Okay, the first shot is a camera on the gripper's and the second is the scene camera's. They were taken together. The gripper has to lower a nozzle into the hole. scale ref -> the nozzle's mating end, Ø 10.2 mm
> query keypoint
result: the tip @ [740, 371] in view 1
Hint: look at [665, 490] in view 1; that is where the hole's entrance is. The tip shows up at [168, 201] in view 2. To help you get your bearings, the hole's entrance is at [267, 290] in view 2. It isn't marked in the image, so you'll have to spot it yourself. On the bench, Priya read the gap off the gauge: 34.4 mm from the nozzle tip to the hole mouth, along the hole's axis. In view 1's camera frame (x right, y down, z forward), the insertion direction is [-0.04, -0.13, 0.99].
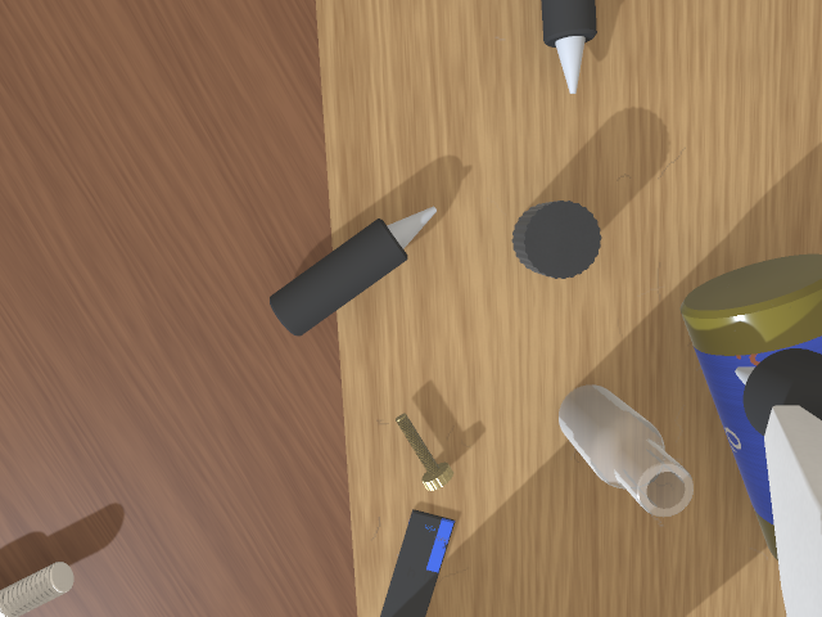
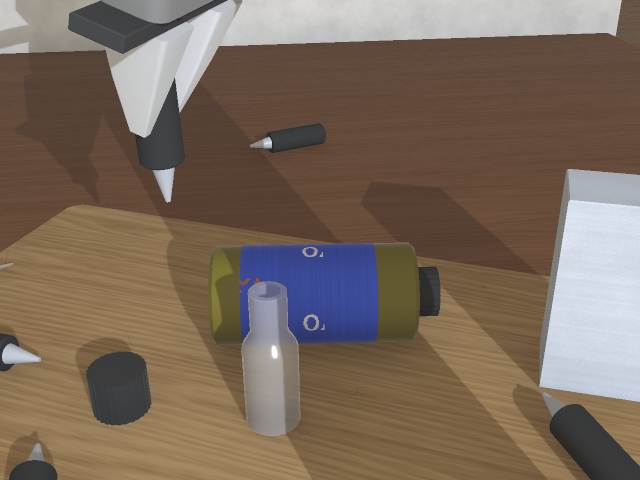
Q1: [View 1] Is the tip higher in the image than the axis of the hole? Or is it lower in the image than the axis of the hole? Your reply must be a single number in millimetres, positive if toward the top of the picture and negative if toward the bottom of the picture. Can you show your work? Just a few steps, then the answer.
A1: Tip at [740, 371], hole at [665, 490]
Gap along the axis ≈ 34.4 mm
Pushed straight in, it lands at [668, 340]
Its miss has a component of 149.7 px toward the top of the picture
Scale that way ≈ 3.51 px/mm
Offset = 149.7 / 3.51 = 42.6 mm
Answer: +42.6
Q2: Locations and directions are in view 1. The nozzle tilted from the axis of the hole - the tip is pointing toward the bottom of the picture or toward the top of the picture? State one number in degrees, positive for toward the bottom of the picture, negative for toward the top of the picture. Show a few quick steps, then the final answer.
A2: Tip at [740, 371]
20 mm back along its center line: [796, 398]
If it were straight, that would be at [802, 397]
The difference has a component of 0.4 px toward the bottom of the picture
At about 5.37 px/mm, that's 0.4 / 5.37 = 0.1 mm
Its tail end leans asin(0.1 / 20) = 0° that way
Answer: 0
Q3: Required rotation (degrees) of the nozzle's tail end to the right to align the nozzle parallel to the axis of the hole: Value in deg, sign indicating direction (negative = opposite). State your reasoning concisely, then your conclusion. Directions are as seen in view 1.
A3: Tip at [740, 371]
20 mm back along its center line: [796, 398]
If it were straight, that would be at [802, 397]
The difference has a component of 5.6 px to the left
At about 5.36 px/mm, that's 5.6 / 5.36 = 1.0 mm
Its tail end leans asin(1.0 / 20) = 3° that way, so its tip points to the right
Answer: +3
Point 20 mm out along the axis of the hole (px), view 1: [701, 525]
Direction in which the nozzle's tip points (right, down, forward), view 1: [0.01, -0.13, 0.99]
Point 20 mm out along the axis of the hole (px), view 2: [265, 248]
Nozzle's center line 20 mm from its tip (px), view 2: [161, 156]
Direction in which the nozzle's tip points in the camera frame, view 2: [0.02, 0.86, 0.51]
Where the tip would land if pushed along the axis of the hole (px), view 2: [176, 273]
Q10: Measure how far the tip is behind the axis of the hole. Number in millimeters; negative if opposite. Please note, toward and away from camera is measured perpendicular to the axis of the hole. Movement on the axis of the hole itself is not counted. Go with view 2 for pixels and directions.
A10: +20.5
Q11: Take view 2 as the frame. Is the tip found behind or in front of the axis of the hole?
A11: Behind
